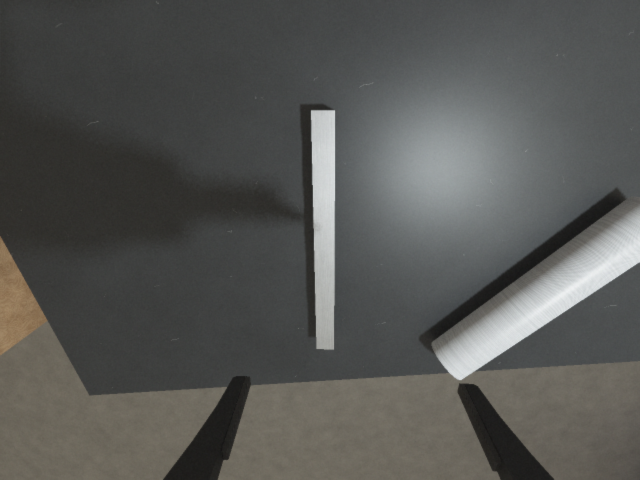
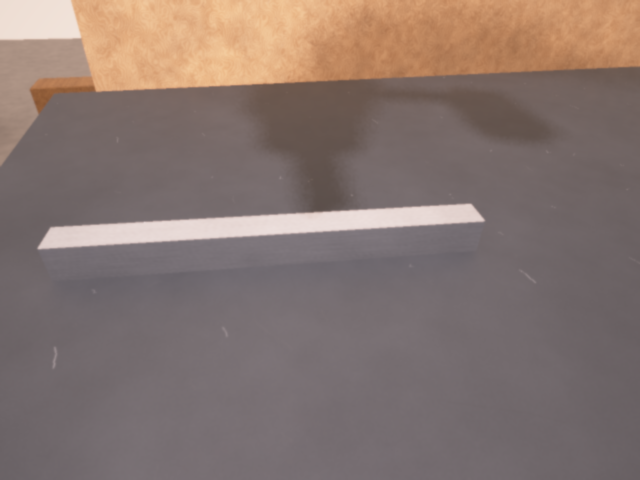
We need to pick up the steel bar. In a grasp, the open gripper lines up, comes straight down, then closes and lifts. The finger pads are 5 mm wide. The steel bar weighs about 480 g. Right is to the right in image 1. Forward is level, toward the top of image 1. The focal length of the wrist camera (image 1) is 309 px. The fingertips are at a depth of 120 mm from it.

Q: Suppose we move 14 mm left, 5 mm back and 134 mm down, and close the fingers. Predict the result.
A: The fingers miss it, and close on air.

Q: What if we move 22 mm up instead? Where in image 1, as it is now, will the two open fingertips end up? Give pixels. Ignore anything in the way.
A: (234, 433) and (483, 443)

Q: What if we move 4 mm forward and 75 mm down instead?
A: (280, 276) and (412, 279)

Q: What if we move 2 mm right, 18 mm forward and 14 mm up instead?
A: (240, 373) and (488, 381)
